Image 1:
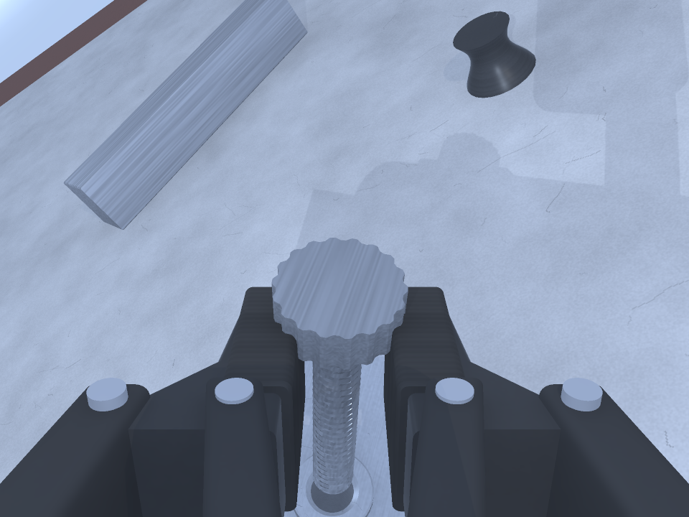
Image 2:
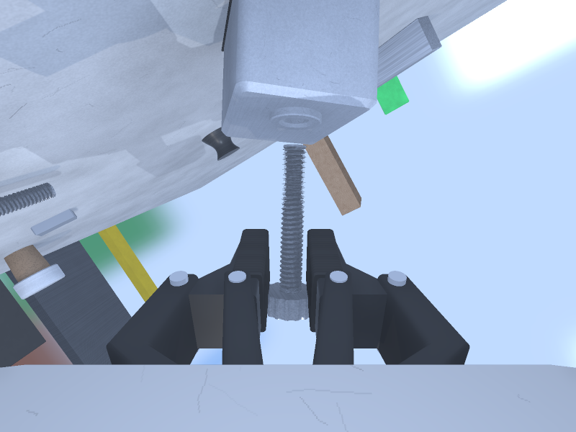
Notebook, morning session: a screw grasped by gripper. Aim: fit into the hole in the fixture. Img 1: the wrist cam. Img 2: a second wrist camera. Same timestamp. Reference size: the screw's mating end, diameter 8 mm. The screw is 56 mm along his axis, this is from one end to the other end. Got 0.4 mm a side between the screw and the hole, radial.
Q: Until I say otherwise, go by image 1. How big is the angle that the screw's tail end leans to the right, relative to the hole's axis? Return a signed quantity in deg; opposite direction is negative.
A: 0
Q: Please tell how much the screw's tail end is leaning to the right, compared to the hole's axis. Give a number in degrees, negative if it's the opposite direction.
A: 0
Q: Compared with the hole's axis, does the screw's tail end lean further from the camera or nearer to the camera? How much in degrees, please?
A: 7° further
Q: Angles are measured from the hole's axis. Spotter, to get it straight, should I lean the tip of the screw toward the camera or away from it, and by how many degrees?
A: Away from the camera, 7°
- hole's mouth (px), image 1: (332, 489)
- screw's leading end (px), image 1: (333, 476)
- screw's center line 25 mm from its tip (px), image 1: (335, 406)
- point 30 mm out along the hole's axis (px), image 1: (335, 428)
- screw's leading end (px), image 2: (294, 145)
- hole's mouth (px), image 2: (295, 123)
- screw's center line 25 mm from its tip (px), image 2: (292, 220)
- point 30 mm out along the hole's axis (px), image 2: (292, 214)
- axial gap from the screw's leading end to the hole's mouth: 7.4 mm
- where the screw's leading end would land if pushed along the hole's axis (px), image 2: (295, 122)
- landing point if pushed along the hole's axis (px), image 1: (332, 489)
